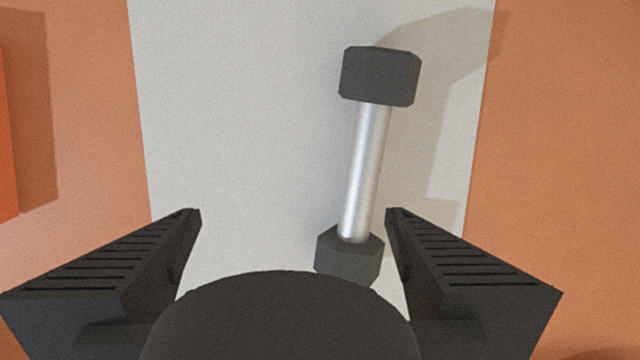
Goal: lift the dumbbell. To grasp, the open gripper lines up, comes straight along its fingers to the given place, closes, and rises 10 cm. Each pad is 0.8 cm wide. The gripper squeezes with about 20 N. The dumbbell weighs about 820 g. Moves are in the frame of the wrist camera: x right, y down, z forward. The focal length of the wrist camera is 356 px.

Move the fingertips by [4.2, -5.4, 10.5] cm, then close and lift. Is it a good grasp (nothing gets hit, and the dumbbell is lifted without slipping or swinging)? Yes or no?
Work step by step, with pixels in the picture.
Open fingertips: [318, 117] and [419, 118]
Their height above the table: 3.4 cm
Way in: clear.
The fingers overlap it by 0.2 cm from their tips.
They meet a corner or a slope.
That's too steep for friction to hold.
Answer: No

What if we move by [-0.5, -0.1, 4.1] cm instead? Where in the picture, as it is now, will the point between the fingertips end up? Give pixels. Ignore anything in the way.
[289, 205]

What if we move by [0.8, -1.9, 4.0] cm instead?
[315, 167]

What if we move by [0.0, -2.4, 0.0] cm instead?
[293, 151]
